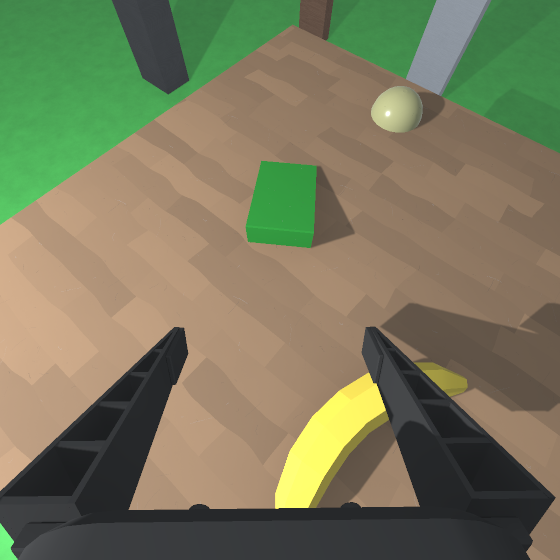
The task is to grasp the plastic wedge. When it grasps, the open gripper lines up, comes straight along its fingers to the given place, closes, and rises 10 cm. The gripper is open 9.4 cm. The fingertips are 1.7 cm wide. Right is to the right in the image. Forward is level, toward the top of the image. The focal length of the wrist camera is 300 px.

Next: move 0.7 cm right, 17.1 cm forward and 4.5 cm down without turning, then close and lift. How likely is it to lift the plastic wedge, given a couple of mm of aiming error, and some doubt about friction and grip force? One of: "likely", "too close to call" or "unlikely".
unlikely
